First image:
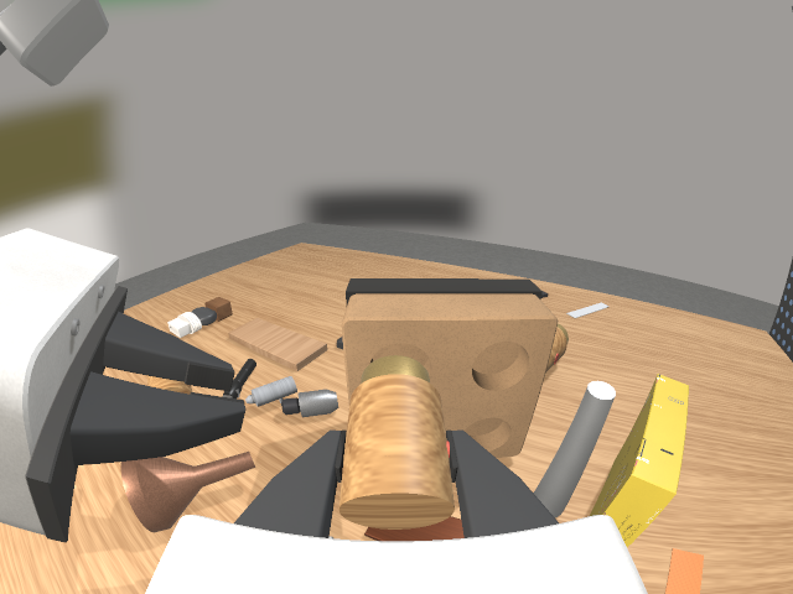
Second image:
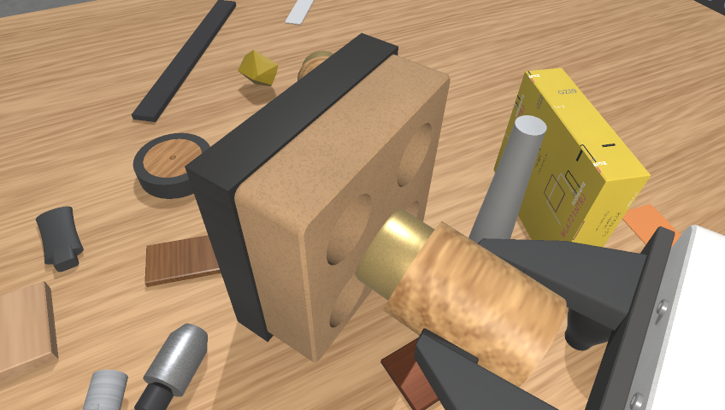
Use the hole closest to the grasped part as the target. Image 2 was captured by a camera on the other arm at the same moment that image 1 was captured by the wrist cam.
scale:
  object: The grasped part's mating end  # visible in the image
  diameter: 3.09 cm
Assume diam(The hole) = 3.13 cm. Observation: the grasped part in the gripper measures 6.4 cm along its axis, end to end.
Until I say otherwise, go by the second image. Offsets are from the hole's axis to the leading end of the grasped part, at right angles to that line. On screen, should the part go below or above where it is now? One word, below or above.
below
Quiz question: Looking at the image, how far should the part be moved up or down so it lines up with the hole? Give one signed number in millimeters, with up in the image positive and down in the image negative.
-1 mm
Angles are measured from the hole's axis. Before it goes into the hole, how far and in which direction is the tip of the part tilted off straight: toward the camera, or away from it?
9° toward the camera
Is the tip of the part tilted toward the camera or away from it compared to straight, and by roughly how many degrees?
Toward the camera, 9°
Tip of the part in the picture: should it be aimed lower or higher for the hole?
lower
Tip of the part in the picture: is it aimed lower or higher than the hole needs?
higher
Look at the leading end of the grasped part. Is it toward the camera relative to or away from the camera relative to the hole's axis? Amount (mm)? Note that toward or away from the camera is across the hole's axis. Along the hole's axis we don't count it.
Toward, 6 mm
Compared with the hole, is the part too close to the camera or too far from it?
Too close
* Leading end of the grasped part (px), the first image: [395, 378]
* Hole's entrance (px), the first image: [400, 369]
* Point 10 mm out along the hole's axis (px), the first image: [400, 381]
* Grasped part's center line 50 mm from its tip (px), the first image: [396, 477]
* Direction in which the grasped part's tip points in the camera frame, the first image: [-0.01, -0.55, 0.83]
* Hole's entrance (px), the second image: [350, 229]
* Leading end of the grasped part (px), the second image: [378, 242]
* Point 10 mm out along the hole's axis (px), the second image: [371, 241]
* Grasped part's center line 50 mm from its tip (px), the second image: [496, 320]
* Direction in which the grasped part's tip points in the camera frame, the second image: [-0.82, -0.54, 0.20]
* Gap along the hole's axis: 14 mm
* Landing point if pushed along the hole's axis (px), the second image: [346, 225]
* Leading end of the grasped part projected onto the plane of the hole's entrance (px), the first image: [395, 361]
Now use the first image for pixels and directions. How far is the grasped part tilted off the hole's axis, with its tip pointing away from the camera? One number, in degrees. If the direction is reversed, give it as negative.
-11
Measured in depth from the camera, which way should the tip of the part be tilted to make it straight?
Away from the camera
